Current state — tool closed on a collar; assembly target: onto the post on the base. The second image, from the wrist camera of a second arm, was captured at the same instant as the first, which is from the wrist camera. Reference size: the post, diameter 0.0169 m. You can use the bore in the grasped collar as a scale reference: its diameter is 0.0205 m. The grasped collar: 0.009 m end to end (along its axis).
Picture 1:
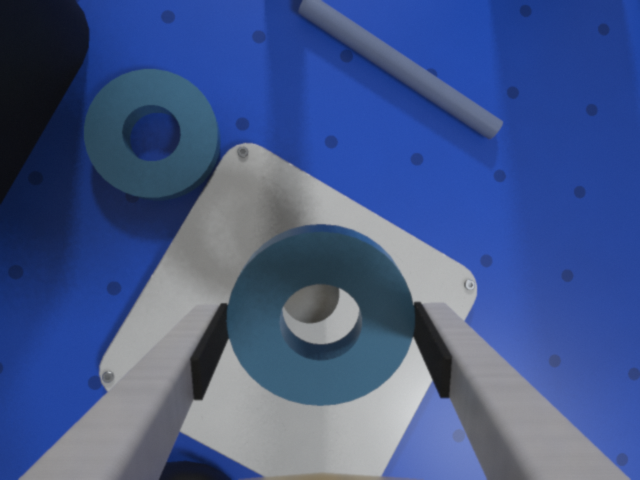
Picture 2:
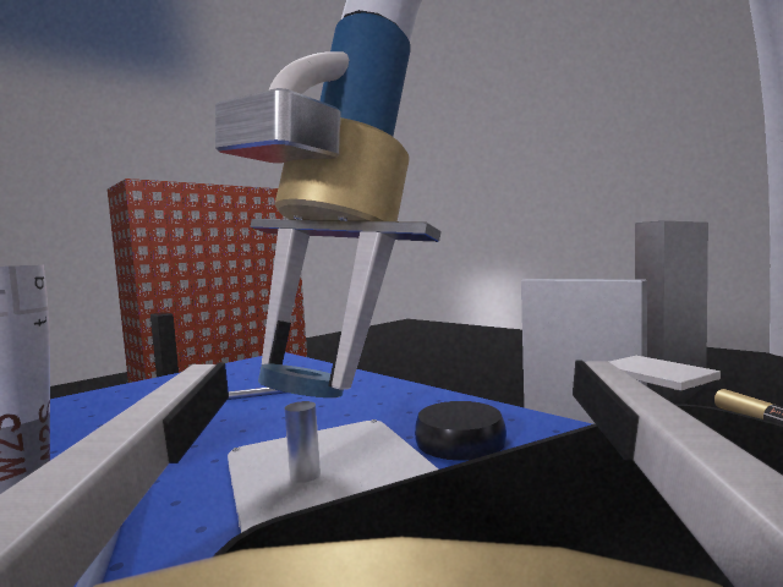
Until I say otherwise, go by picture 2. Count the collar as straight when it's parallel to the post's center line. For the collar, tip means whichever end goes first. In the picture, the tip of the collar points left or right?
left

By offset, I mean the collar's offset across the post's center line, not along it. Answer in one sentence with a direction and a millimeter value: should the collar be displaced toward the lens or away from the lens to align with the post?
It should be displaced 4 mm toward the lens.

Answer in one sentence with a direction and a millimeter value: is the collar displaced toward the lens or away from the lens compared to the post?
It is displaced 4 mm away from the lens.

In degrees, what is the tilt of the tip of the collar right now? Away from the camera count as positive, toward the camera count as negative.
-7°

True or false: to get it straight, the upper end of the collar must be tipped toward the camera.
True

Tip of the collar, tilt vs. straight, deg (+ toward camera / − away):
7°

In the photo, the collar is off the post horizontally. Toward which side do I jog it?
The left side
